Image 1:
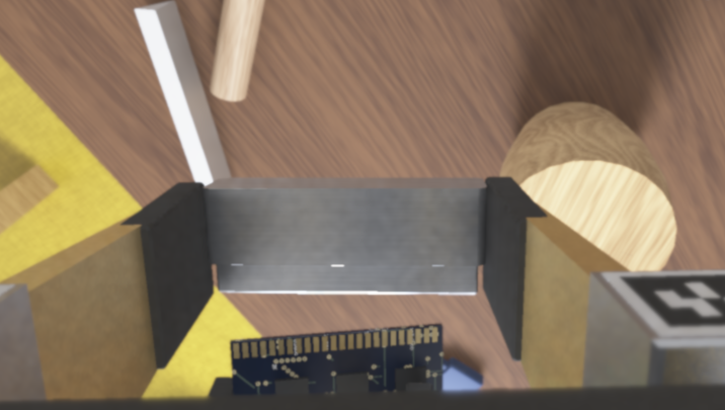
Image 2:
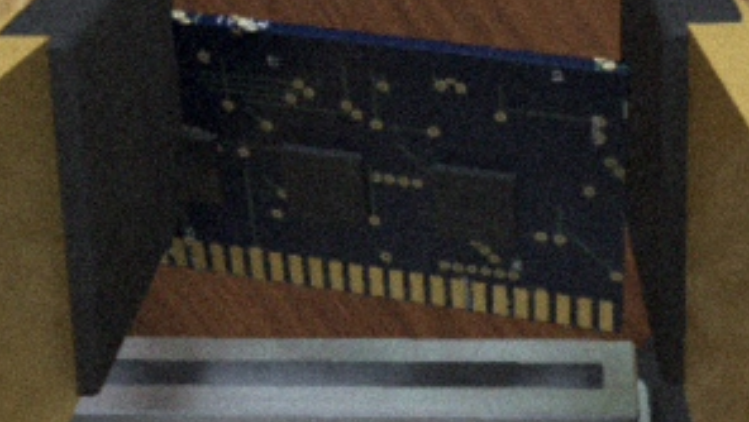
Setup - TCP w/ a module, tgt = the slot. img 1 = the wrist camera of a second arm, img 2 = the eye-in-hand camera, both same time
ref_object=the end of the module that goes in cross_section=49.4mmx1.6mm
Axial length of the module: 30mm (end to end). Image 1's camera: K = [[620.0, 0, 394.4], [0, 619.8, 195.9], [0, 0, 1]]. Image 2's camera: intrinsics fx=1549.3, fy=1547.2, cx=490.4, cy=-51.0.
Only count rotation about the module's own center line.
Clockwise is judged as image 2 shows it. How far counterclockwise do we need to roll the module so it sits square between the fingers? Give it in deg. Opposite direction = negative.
+14

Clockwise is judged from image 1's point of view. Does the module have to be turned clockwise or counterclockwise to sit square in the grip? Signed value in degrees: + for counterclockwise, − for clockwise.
-14

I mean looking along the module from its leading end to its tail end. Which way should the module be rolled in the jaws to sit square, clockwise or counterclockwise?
Clockwise

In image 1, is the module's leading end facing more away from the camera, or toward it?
Toward
